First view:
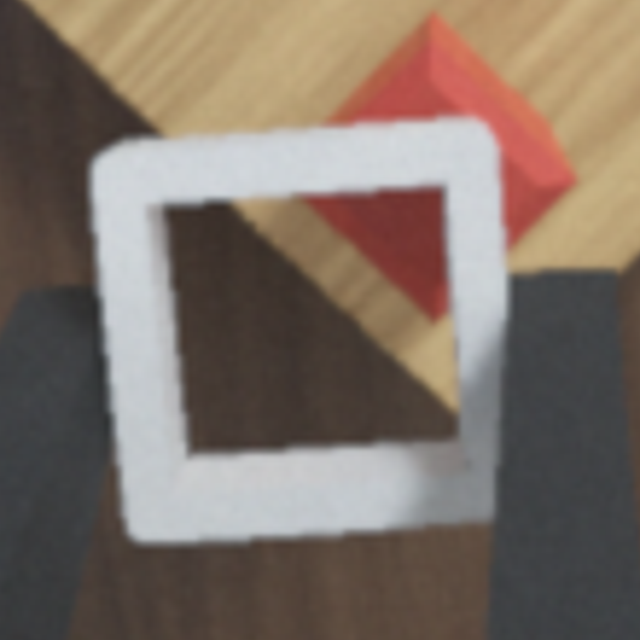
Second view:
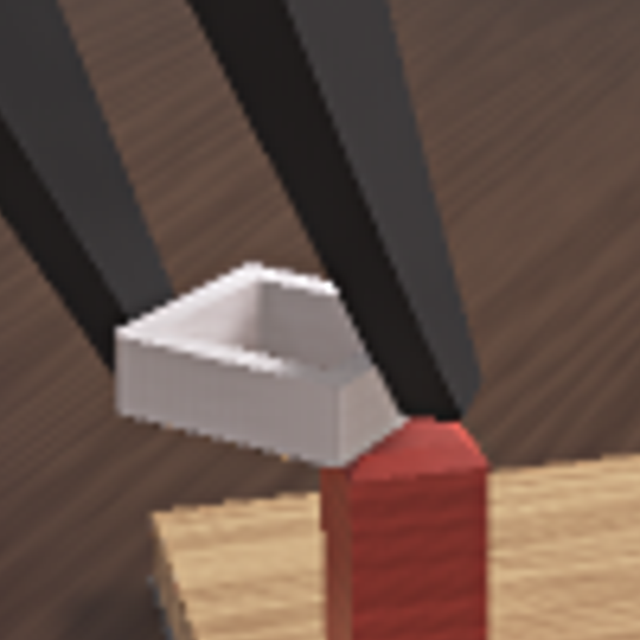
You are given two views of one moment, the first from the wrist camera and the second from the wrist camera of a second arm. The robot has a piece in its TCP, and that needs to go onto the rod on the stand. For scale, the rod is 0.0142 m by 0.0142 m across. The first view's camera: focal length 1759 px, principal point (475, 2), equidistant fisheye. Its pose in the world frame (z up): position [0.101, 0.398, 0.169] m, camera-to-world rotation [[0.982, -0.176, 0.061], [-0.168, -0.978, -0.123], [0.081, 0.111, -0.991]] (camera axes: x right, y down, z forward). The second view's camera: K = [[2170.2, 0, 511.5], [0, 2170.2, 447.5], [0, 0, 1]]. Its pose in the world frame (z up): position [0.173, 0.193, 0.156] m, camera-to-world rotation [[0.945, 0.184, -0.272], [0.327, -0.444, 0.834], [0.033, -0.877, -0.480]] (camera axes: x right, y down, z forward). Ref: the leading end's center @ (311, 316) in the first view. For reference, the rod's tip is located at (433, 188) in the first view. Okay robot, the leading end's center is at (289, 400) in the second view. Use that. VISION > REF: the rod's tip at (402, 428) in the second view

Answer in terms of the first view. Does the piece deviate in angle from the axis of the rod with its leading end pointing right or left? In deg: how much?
left, 2°
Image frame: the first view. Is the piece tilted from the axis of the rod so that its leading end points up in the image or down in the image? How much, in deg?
down, 2°
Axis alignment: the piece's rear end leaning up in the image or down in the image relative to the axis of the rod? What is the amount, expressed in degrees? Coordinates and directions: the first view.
up, 2°
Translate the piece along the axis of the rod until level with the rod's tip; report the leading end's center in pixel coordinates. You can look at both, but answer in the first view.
(316, 302)
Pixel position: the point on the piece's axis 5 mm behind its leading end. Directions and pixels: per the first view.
(309, 331)
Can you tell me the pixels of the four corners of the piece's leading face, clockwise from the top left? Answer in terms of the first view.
(110, 142), (486, 116), (510, 480), (145, 505)
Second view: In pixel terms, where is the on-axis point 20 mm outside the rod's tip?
(399, 238)
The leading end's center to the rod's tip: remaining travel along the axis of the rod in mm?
4.2 mm
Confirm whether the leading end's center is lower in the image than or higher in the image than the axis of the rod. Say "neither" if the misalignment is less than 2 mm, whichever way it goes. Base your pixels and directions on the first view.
lower
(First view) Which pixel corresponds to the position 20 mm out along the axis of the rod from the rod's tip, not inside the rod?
(432, 243)
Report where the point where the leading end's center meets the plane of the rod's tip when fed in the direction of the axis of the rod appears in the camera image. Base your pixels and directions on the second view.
(291, 439)
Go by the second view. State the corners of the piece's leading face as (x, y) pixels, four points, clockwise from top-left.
(111, 414), (247, 338), (458, 387), (338, 472)
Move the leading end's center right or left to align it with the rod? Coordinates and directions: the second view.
right
